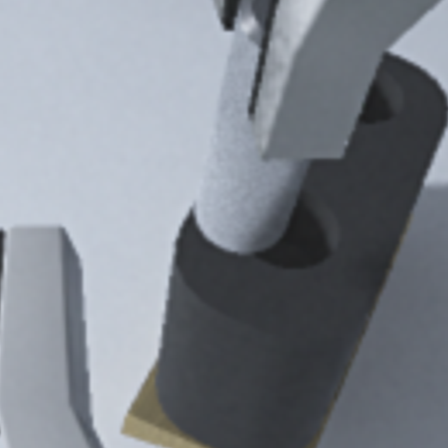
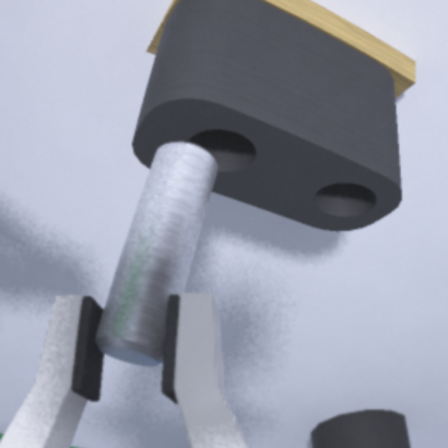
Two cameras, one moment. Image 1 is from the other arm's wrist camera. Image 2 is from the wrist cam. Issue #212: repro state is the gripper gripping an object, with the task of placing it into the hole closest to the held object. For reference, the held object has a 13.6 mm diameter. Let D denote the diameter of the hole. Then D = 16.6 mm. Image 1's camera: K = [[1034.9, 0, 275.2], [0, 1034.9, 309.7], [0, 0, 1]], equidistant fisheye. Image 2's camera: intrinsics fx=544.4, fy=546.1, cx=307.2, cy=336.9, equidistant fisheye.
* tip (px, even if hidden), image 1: (240,216)
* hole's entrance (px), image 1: (287,226)
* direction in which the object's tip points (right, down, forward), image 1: [-0.18, 0.45, 0.88]
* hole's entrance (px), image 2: (221,151)
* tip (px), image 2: (188,158)
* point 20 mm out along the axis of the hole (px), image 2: (211,225)
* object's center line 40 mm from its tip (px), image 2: (134,337)
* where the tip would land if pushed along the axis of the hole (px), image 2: (194,124)
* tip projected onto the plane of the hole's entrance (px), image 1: (231,254)
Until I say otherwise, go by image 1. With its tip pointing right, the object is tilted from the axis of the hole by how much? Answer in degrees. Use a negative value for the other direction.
-2
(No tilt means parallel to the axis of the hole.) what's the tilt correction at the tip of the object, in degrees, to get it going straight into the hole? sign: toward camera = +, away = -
+7°
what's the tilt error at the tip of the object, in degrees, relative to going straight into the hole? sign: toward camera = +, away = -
-7°
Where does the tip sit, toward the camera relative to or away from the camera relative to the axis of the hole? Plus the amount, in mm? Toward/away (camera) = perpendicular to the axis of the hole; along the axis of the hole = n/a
toward, 8 mm
